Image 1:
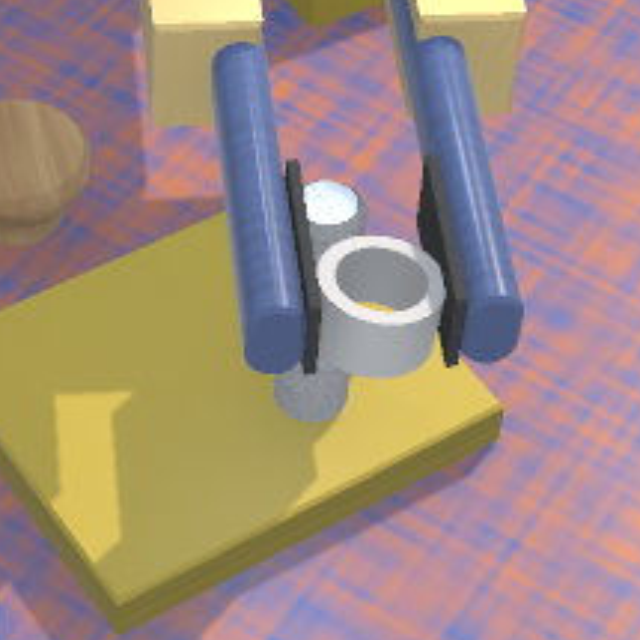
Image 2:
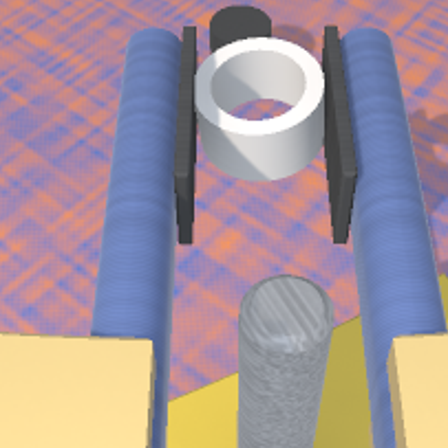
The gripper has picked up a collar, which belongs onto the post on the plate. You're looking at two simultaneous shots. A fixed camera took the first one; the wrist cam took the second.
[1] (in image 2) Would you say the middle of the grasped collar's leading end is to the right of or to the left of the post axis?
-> left
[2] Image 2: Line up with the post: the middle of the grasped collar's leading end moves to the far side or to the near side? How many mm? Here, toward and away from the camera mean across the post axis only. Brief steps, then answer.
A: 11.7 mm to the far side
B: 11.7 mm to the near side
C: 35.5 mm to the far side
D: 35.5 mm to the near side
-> Image 2: lower end at (263, 132), post at (287, 305)
Image 1: lower end at (370, 334), post at (327, 202)
Let g be the gap along the axis, d the offset away from image 2's camera, and s the offset to the right in image 2
s ≈ -5.7 mm
In image 2 it looks 31.2 mm out along the axis: 0.55 g + 0.83 d + 0.03 s = 31.2
In image 1 it looks -22.4 mm out along the axis: 0.7 g - 0.71 d - 0.08 s = -22.4
Solving: g = 3.4 mm, d = 35.5 mm
Answer: D
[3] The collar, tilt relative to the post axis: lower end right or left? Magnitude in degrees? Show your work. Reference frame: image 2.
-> Lower end at (263, 132)
10 mm back along its center line: (259, 96)
If it were straight, that would be at (264, 92)
The difference has a component of 4.7 px left
At about 5.73 px/mm, that's 4.7 / 5.73 = 0.8 mm
Its rear end leans asin(0.8 / 10) = 5° that way, so its lower end points right
Answer: 5 deg right
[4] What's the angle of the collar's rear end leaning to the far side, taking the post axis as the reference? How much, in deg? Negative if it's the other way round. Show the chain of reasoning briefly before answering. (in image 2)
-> Lower end at (263, 132)
10 mm back along its center line: (259, 96)
If it were straight, that would be at (264, 92)
The difference has a component of 3.6 px to the near side
At about 3.9 px/mm, that's 3.6 / 3.9 = 0.9 mm
Its rear end leans asin(0.9 / 10) = 5° that way, so its lower end points to the far side
Answer: -5
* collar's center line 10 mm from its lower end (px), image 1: (379, 292)
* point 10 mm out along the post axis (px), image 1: (331, 164)
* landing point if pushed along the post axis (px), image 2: (262, 145)
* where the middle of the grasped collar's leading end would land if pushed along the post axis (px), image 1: (369, 346)
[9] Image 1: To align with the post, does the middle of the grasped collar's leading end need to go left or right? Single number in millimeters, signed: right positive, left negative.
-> -10.2
